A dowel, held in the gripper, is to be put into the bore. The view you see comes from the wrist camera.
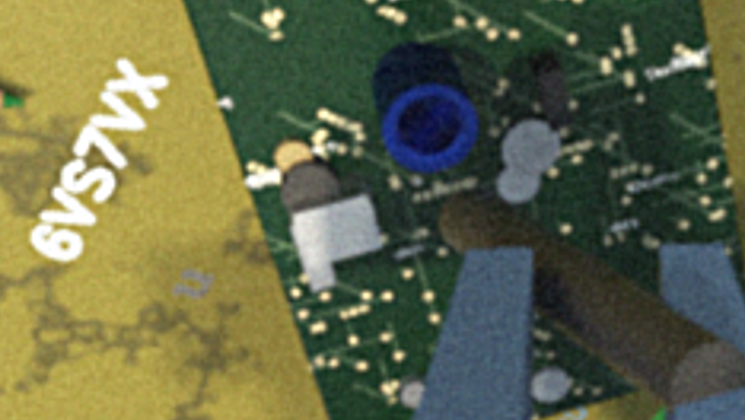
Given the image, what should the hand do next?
Tilt the dowel's back end 14° left and 10° to the far side, pivoting on its leading end. Shift the dowel 1.2 mm left and 1.9 mm to the far side. Then guide it straight in.
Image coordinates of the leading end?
(470, 218)
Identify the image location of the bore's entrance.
(430, 129)
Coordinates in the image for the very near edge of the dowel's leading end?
(459, 189)
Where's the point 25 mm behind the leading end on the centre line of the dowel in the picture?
(560, 281)
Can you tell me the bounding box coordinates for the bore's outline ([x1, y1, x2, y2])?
[399, 100, 461, 157]
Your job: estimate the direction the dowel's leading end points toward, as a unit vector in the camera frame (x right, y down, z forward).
[-0.38, -0.30, 0.88]
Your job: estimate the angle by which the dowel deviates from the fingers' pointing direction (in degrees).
34
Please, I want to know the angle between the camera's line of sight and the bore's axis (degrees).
26
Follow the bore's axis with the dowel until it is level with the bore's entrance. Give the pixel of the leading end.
(435, 112)
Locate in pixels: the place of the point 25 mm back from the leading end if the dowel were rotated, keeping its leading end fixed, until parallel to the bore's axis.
(512, 342)
